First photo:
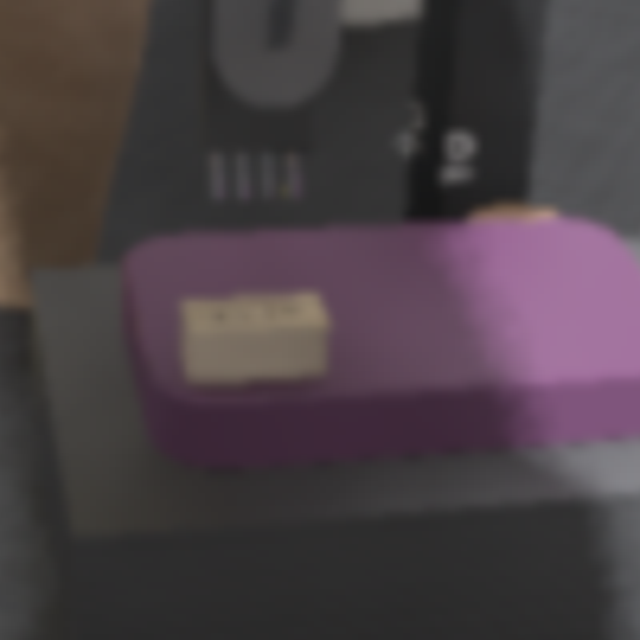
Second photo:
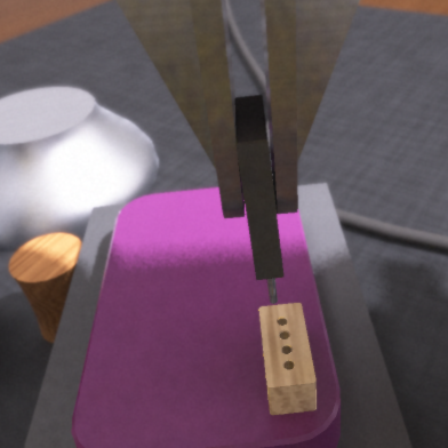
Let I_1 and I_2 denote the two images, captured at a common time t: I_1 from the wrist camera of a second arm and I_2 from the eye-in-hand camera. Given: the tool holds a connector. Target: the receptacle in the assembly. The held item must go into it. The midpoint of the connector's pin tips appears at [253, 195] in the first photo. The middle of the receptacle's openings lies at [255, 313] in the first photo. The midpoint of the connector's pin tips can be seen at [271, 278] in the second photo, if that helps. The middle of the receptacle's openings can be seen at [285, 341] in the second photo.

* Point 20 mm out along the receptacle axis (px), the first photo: [259, 183]
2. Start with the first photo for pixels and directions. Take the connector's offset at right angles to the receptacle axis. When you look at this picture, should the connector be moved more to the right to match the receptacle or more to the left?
right
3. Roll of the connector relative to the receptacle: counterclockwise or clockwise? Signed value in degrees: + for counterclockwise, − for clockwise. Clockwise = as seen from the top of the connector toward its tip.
-1.8
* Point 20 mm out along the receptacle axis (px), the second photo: [280, 264]
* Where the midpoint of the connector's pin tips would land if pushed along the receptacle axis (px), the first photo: [249, 307]
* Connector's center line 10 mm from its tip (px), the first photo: [255, 127]
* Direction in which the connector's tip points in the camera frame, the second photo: [0.11, 0.86, 0.50]
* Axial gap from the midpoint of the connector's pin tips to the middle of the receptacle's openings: 17.3 mm
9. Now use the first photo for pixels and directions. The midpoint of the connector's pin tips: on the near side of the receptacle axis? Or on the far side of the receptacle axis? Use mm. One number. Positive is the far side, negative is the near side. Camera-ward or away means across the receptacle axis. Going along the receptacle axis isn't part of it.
1.7
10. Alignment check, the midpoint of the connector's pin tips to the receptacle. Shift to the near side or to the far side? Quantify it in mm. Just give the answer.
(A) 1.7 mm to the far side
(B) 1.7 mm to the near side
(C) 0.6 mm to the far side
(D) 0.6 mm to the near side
B
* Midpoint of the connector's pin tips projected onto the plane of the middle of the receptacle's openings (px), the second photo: [276, 345]
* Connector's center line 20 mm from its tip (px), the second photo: [259, 187]
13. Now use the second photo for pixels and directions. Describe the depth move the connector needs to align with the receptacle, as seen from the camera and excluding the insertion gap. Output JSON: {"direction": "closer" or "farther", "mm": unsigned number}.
{"direction": "farther", "mm": 0.6}
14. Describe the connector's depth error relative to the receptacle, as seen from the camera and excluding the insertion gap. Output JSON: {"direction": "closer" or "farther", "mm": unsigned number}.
{"direction": "closer", "mm": 0.6}
